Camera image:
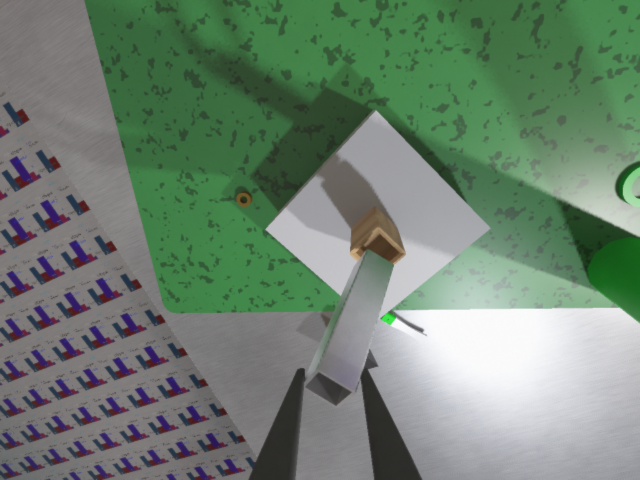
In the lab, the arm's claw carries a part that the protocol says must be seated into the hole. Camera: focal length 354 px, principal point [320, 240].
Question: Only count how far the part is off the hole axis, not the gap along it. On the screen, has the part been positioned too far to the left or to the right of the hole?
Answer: It has been positioned too far to the left.
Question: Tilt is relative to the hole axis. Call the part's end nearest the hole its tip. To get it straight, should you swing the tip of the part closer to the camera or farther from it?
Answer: farther
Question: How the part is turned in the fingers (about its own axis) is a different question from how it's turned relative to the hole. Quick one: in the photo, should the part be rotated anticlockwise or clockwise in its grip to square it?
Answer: It should be rotated anticlockwise in its grip.
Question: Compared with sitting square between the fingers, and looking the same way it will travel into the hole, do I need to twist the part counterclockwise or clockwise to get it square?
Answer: counterclockwise
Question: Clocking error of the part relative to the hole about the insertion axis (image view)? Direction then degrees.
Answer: CCW 15 deg
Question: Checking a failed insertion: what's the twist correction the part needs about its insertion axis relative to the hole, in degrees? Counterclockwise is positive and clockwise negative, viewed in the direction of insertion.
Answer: -15°
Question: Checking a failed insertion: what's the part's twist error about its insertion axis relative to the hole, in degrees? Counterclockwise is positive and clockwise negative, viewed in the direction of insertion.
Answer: 15°
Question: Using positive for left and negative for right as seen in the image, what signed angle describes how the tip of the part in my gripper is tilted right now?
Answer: -17°
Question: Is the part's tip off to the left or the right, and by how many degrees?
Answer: The right, 17°
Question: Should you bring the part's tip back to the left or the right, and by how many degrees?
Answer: The left, 17°
